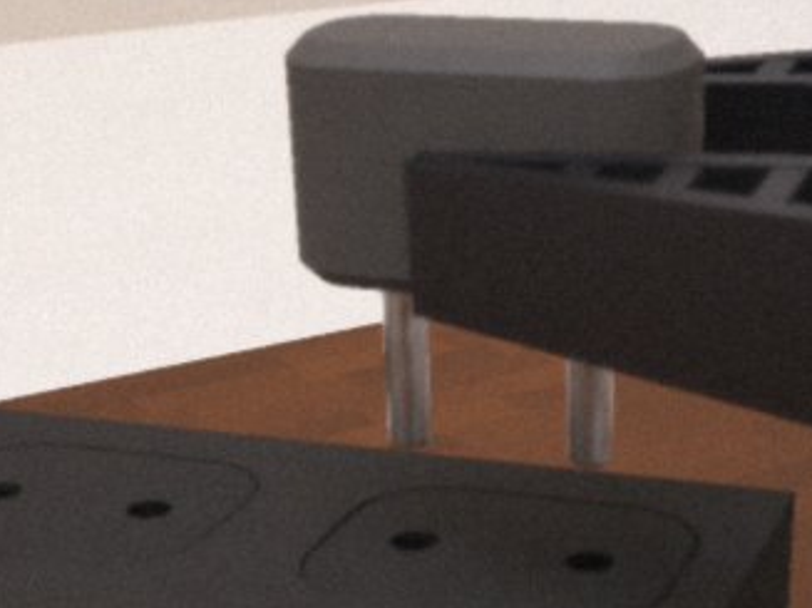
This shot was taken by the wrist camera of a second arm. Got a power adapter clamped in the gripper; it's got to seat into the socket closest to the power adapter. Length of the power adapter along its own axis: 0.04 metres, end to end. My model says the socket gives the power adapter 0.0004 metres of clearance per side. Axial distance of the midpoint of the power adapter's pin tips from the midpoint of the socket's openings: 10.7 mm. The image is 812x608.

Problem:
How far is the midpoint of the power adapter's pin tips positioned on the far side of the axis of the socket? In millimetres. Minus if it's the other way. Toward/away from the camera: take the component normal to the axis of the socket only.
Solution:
0.0
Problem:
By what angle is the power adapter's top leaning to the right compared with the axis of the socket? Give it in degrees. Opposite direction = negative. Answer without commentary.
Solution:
+0.2
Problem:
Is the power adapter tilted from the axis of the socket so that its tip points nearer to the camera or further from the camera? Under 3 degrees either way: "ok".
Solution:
ok
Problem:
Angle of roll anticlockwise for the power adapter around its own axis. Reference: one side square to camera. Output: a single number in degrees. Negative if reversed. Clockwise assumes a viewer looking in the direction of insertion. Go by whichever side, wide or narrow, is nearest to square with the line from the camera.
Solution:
-20.0
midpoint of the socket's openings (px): [500, 551]
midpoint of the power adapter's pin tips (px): [498, 451]
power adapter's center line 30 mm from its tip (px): [492, 141]
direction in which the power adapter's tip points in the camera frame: [0.03, 0.85, 0.52]
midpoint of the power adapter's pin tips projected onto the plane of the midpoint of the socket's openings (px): [501, 551]
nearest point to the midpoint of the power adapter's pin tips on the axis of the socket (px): [498, 451]
